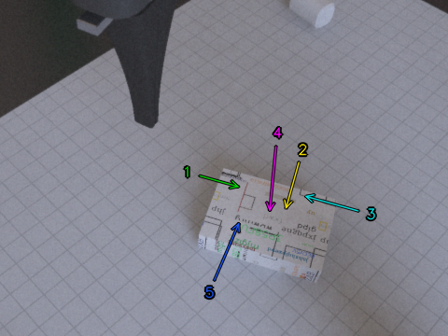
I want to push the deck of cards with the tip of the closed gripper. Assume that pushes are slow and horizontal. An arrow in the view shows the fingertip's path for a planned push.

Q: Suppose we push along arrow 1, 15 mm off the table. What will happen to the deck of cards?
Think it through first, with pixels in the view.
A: The push goes from (199, 175) to (237, 186).
In the view, it goes mostly right.
The center of mass is at (267, 223). Projected to the push's height, it's at (268, 219).
The push's line passes above the center of mass.
Pushing right, above the center of mass, turns it clockwise.
Answer: It slides, and turns clockwise by about 10° (seen from above).
